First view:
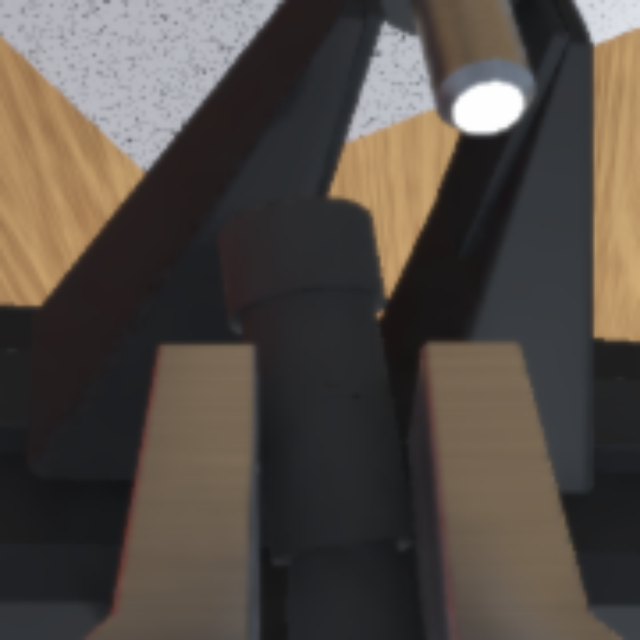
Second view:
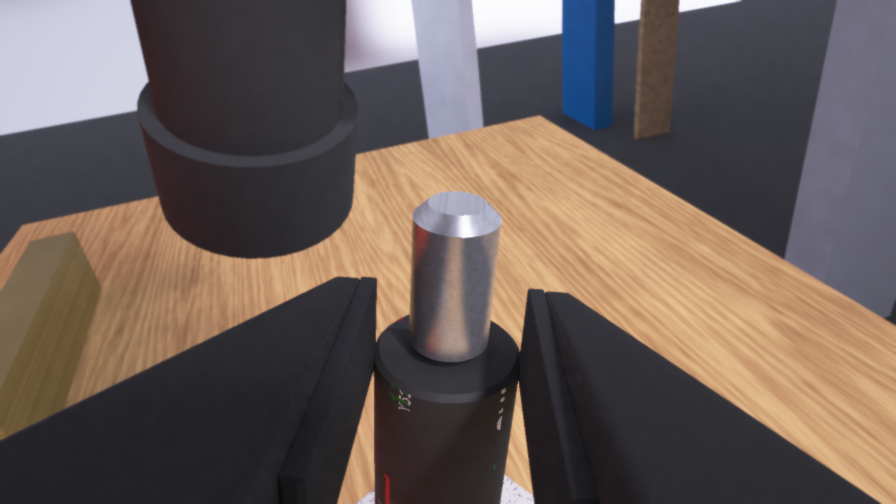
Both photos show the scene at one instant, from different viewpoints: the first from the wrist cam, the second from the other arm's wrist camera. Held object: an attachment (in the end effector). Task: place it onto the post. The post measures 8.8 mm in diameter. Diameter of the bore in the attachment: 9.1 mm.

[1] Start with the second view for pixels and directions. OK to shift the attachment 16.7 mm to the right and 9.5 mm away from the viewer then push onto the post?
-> Not yet. Swing the attachment's tail end 3.9 degrees to the left and 17.4 degrees away from the viewer, pivoting on its leading end. Then make that move, and guide it straight on.
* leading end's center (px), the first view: (294, 226)
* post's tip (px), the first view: (488, 108)
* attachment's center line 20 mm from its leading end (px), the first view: (328, 449)
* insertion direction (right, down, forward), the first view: [-0.08, -0.77, 0.64]
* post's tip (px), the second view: (458, 202)
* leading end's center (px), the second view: (261, 195)
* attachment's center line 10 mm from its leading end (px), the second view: (250, 76)
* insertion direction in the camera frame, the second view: [-0.06, 0.88, 0.48]
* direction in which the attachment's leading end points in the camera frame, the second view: [-0.16, 0.69, 0.71]
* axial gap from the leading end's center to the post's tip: 4.8 mm
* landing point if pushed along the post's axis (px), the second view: (266, 250)
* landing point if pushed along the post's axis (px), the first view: (289, 186)
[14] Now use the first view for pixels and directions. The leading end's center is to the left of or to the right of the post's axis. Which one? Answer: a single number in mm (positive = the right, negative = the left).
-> -18.5
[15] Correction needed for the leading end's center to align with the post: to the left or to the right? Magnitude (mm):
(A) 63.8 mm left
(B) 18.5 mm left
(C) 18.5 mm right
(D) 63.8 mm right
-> C
